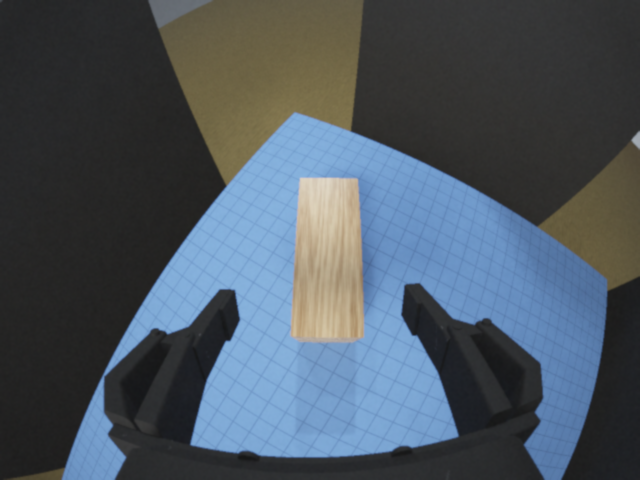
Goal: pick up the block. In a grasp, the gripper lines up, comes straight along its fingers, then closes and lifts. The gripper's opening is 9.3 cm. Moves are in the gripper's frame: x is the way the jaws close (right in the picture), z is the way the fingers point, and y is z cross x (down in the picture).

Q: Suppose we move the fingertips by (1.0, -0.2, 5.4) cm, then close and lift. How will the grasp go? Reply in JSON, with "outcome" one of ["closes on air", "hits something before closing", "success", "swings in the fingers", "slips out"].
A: {"outcome": "closes on air"}

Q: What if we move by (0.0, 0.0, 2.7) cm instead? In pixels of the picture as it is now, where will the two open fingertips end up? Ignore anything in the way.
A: (248, 285) and (390, 281)

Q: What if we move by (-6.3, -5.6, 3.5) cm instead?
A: (160, 204) and (290, 195)
